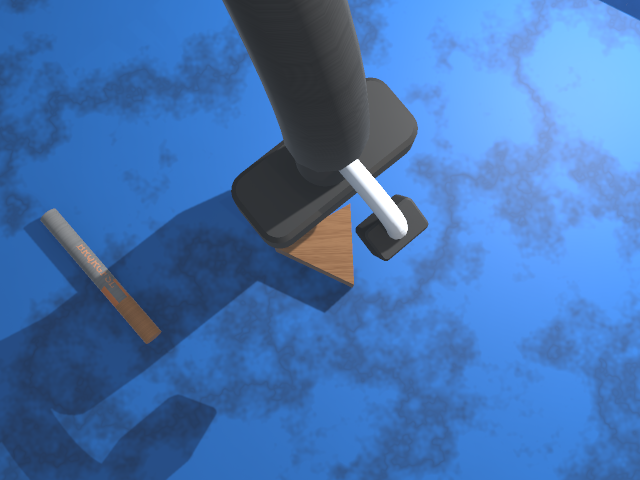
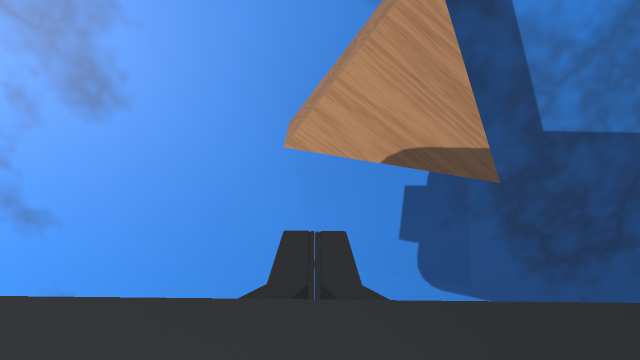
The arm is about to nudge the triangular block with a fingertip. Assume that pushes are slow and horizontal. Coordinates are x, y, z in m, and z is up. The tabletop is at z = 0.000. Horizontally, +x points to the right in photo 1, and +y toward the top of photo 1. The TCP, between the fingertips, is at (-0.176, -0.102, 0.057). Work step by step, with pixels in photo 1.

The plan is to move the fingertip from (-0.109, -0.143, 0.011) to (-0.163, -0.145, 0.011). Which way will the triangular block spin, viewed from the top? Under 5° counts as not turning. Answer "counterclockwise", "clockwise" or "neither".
Center of mass: (326, 247)
Path: (402, 242) to (339, 245)
Looking along the push, its line passes 0.002 m right of the center of mass.
That leaves almost no lever to turn it.
Answer: neither
